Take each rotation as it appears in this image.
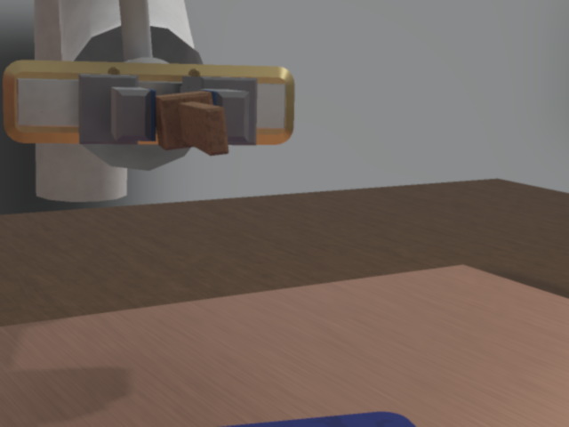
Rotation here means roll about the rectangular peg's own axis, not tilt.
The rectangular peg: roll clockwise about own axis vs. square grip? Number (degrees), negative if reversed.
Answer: -7
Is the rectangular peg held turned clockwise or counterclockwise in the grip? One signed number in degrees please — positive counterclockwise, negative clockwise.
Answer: 7
